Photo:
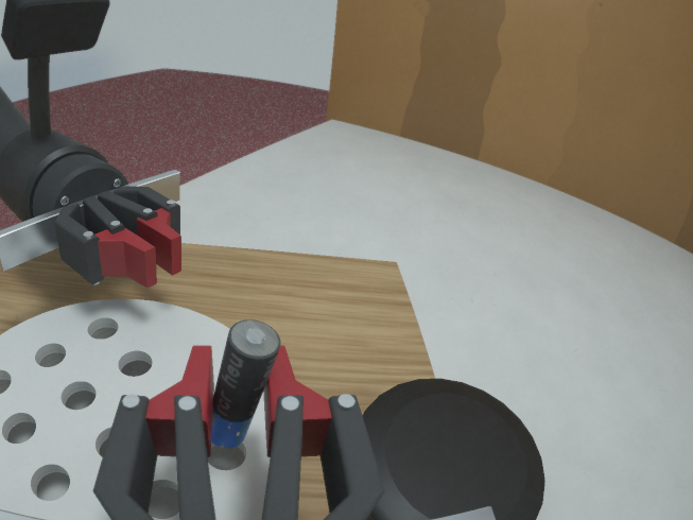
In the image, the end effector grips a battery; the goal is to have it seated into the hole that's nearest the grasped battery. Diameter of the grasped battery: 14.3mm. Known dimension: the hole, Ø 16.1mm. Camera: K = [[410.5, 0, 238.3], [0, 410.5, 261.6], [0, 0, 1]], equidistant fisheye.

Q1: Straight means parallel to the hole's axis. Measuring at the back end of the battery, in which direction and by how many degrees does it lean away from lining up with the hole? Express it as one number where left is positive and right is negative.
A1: -8°
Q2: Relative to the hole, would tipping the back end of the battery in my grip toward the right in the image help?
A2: No
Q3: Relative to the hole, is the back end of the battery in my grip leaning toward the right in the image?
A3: Yes
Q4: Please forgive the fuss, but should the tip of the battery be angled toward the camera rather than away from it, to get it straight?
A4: Yes
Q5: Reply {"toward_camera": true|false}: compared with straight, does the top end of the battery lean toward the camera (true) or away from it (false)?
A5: {"toward_camera": true}
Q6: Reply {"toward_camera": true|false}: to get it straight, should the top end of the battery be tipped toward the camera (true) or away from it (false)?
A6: {"toward_camera": false}
